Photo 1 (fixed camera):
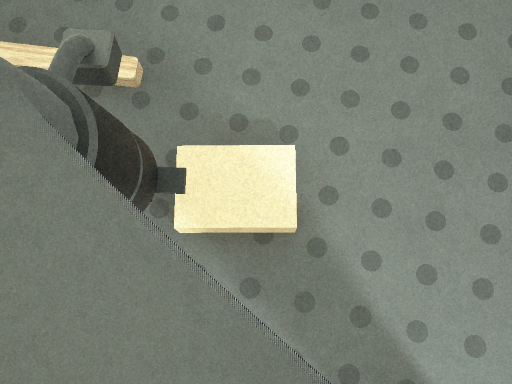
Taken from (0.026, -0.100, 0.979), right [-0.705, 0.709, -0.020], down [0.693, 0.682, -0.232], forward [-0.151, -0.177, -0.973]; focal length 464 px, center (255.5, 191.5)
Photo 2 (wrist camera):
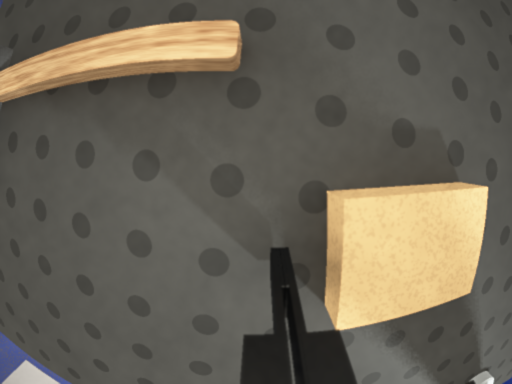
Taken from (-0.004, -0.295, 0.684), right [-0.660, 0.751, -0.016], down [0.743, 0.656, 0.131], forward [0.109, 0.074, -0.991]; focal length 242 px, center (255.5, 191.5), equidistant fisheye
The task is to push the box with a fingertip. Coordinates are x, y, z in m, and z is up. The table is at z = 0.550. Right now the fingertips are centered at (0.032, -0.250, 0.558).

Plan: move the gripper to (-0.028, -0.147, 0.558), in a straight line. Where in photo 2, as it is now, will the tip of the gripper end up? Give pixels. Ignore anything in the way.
(435, 278)

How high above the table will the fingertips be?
0.008 m

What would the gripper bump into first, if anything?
The box
